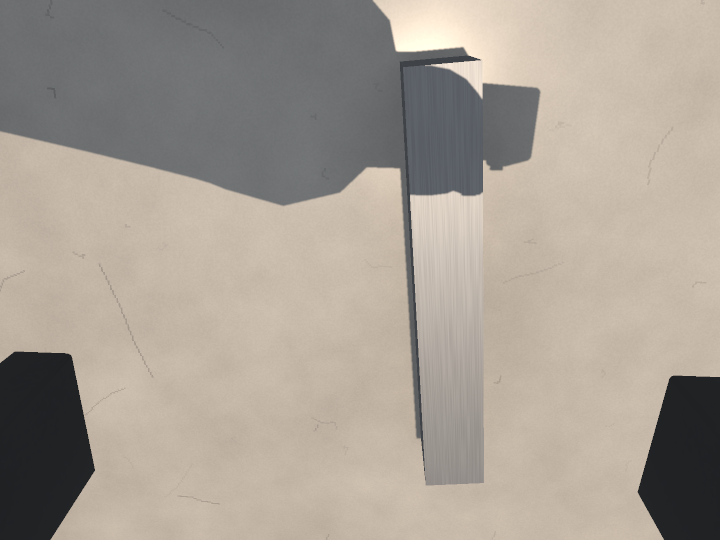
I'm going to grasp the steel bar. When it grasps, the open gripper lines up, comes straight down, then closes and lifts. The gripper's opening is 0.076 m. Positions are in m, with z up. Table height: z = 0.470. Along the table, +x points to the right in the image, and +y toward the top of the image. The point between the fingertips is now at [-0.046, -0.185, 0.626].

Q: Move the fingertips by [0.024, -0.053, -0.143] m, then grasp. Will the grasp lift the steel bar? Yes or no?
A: Yes

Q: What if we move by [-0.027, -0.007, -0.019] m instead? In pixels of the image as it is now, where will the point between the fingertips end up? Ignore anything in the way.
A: [209, 384]

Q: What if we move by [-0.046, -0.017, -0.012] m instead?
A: [90, 455]

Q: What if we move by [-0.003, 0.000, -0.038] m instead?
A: [353, 300]
